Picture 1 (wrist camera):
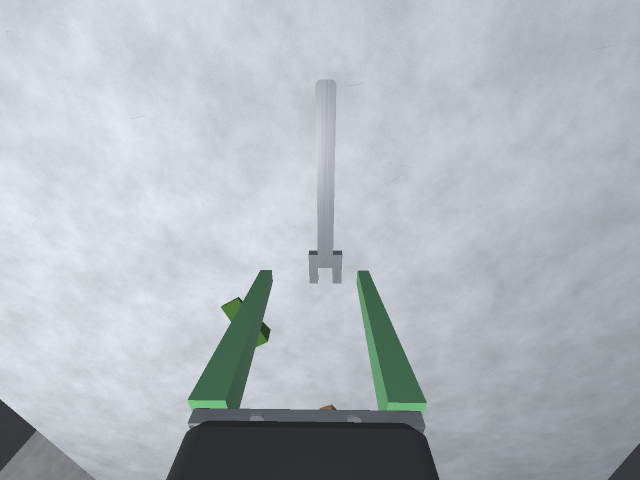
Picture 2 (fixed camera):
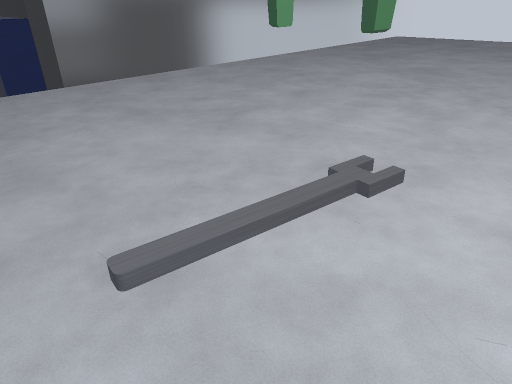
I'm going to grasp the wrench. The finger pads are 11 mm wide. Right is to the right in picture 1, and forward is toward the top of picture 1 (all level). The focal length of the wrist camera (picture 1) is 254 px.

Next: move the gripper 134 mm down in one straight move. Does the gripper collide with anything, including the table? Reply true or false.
true

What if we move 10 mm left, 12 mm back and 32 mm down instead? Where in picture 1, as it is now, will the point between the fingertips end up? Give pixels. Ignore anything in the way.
(304, 265)

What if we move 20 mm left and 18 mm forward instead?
(284, 254)

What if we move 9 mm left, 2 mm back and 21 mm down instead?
(303, 261)

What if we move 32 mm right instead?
(360, 276)

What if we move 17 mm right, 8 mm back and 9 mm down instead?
(337, 277)

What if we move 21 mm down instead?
(315, 259)

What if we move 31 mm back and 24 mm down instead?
(315, 289)

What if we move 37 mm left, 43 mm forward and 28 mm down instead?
(264, 203)
